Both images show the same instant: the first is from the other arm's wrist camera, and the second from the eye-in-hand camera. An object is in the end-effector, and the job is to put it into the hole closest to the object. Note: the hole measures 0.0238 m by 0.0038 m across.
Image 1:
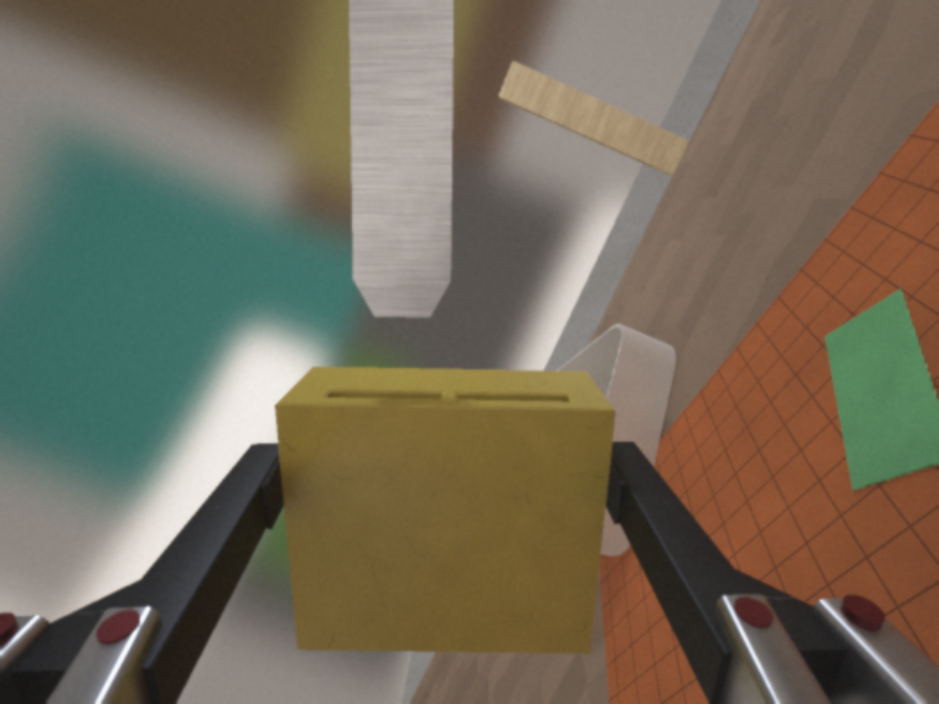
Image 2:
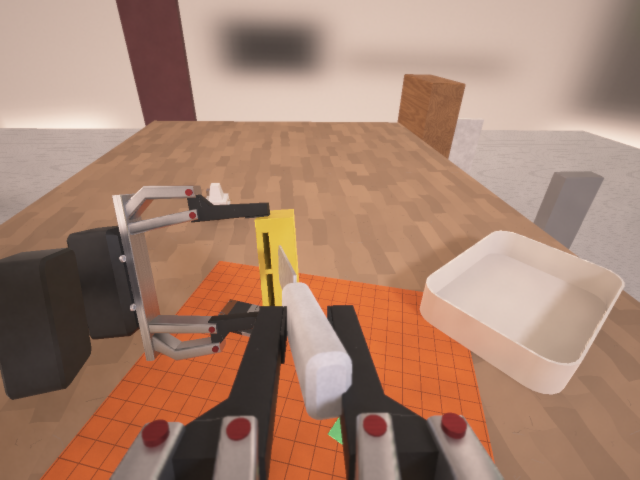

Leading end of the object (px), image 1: (402, 316)
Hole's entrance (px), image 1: (384, 394)
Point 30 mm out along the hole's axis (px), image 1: (380, 249)
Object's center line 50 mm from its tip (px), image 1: (401, 73)
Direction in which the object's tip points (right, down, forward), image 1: [-0.02, 0.99, 0.13]
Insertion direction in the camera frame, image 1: [-0.02, 0.96, 0.27]
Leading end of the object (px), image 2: (278, 260)
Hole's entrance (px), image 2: (267, 251)
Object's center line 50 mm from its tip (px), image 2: (288, 285)
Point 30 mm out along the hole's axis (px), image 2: (262, 262)
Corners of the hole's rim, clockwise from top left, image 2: (262, 233), (268, 232), (271, 269), (265, 269)
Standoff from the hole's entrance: 14.9 mm
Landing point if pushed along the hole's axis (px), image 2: (280, 254)
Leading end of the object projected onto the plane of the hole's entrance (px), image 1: (403, 381)
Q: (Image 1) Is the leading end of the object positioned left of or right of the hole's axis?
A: Right
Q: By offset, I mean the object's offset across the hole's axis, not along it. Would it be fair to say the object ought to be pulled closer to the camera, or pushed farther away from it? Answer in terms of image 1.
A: pulled
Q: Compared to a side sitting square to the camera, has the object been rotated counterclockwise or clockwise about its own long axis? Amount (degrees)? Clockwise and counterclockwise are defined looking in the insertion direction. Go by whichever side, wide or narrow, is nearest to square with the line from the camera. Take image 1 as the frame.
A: Clockwise, 11°
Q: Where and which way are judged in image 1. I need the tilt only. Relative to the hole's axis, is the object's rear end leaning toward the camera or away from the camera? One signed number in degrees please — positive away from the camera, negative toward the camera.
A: 8
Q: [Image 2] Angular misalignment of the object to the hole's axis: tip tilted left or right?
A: Left
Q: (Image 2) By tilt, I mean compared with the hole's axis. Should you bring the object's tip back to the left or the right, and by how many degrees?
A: The right, 8°
